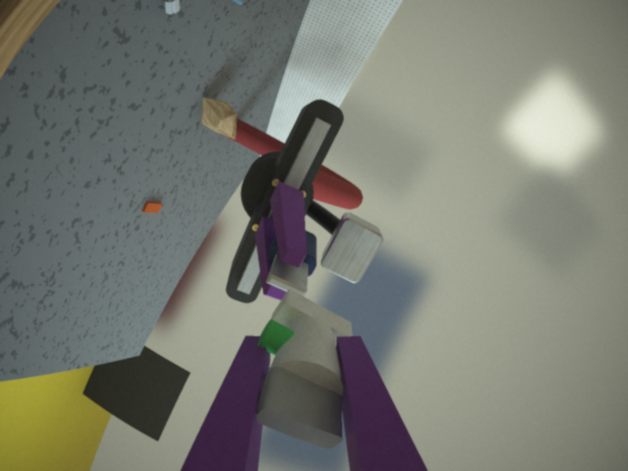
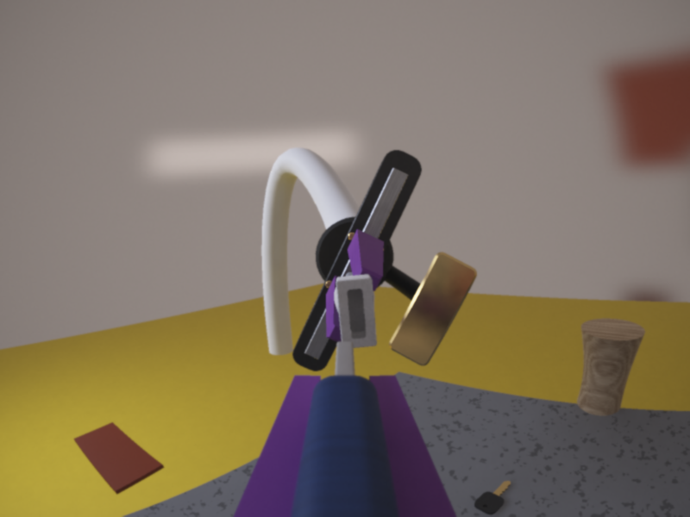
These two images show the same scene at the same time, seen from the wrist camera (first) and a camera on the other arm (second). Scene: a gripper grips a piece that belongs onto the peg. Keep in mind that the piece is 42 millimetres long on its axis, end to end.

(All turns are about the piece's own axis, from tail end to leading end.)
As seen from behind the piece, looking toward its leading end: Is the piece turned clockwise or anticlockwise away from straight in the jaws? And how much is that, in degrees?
Clockwise, 30°
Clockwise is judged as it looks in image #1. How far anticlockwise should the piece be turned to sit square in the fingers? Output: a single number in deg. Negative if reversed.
30
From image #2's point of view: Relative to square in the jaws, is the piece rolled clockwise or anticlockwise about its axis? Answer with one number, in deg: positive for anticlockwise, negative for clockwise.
30
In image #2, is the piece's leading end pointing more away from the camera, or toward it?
Toward
